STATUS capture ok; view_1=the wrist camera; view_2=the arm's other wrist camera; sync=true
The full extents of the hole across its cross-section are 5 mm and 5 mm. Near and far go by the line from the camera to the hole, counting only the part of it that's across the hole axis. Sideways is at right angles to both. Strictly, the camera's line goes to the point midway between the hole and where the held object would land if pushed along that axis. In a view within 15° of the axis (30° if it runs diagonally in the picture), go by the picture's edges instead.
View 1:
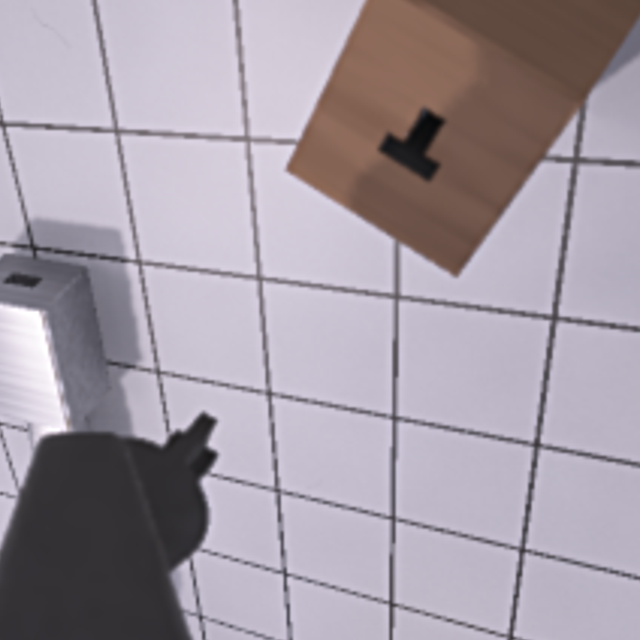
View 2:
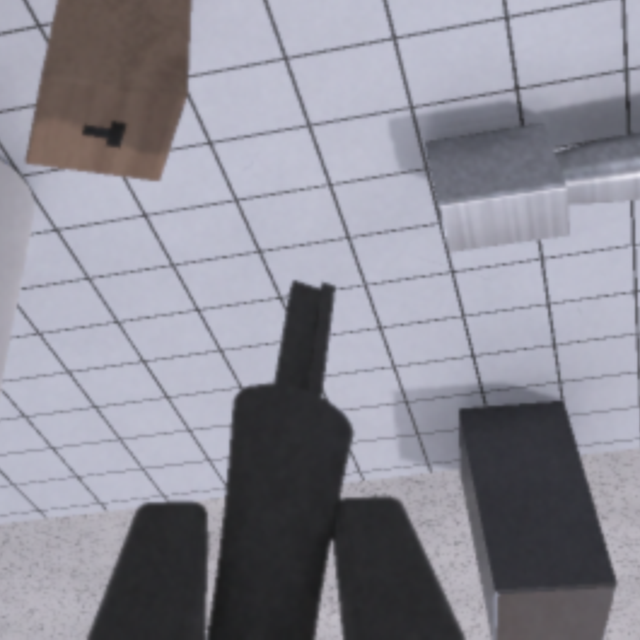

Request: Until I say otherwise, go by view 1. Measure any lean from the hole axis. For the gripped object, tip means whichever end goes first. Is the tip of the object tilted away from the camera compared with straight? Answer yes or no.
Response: yes
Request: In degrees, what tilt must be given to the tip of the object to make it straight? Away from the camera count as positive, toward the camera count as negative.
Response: -14°
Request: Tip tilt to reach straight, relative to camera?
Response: 14° toward the camera.
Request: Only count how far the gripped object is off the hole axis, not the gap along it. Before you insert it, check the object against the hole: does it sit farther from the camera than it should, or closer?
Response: Farther
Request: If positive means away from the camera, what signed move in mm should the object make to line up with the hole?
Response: -25.6 mm
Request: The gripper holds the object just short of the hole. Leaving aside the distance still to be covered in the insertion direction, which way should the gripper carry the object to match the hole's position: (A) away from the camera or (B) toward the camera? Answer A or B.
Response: B
